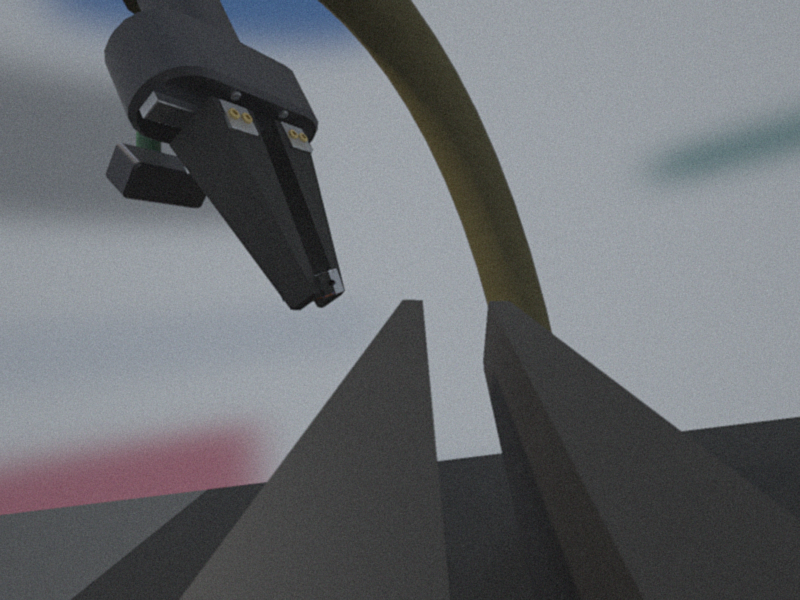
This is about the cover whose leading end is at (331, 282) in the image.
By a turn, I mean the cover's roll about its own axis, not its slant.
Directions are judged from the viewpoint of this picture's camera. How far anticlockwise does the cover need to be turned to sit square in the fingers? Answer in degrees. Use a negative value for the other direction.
-11

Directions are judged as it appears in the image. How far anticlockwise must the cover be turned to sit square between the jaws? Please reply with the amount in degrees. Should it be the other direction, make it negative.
-11

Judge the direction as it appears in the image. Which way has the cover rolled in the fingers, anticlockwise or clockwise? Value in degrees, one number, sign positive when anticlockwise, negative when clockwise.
11

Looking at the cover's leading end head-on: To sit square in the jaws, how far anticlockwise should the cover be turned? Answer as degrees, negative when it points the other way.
-11
